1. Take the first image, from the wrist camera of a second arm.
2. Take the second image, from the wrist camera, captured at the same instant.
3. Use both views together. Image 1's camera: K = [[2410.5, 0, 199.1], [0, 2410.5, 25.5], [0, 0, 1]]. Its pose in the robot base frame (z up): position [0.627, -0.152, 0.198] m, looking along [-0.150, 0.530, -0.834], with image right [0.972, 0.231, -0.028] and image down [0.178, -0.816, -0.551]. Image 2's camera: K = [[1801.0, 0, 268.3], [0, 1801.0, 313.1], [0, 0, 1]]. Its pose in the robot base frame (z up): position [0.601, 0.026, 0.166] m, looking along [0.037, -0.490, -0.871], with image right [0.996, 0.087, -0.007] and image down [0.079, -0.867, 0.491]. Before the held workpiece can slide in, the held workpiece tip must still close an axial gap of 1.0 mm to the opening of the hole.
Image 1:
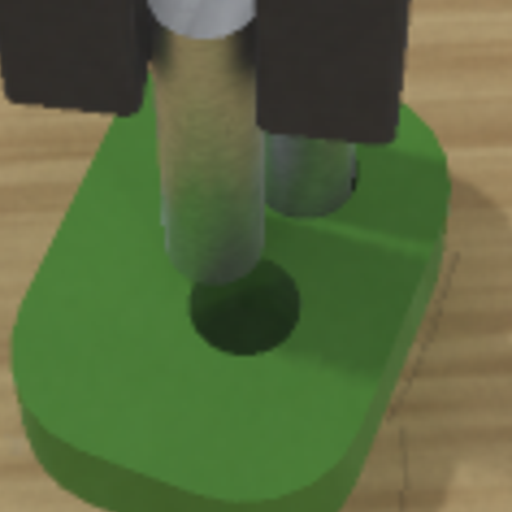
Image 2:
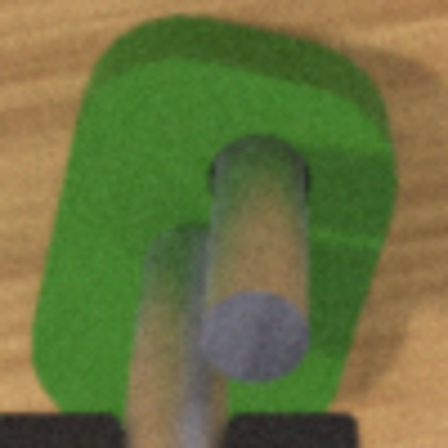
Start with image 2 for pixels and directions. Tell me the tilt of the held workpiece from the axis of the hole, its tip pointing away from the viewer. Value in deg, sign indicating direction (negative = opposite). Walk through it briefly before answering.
If it were straight, the held workpiece would be seen about 28° from end-on
It's seen about 29° from end-on
Its tail end leans 29 - 28 = 1° away from the viewer, so its tip points toward the viewer
=> -1

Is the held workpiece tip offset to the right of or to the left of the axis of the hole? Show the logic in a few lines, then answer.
Tip at (188, 265), hole at (224, 308)
Gap along the axis ≈ 1.0 mm
Pushed straight in, it lands at (189, 260)
Its miss has a component of 38.9 px to the left
Scale that way ≈ 10.26 px/mm
Offset = 38.9 / 10.26 = 3.8 mm
=> Left

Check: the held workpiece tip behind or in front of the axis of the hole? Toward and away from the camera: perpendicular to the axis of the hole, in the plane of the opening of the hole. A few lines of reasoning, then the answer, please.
Image 2: tip at (188, 265), hole at (224, 308)
Image 1: tip at (214, 240), hole at (244, 304)
Let g be the gap along the axis, d the offset away from image 2's camera, and s the offset to the right in image 2
s ≈ -3.8 mm
In image 2 it looks -3.9 mm out along the axis: 0.49 g + 0.87 d + 0.02 s = -3.9
In image 1 it looks 5.6 mm out along the axis: 0.45 g - 0.87 d - 0.22 s = 5.6
Solving: g = 1.0 mm, d = -5.0 mm
=> In front
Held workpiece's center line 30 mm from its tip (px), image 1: (207, 57)
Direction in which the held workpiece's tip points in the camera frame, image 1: [0.02, 0.54, 0.84]
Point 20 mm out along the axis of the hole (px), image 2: (218, 418)
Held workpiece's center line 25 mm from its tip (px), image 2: (177, 406)
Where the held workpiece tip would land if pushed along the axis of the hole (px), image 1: (214, 246)
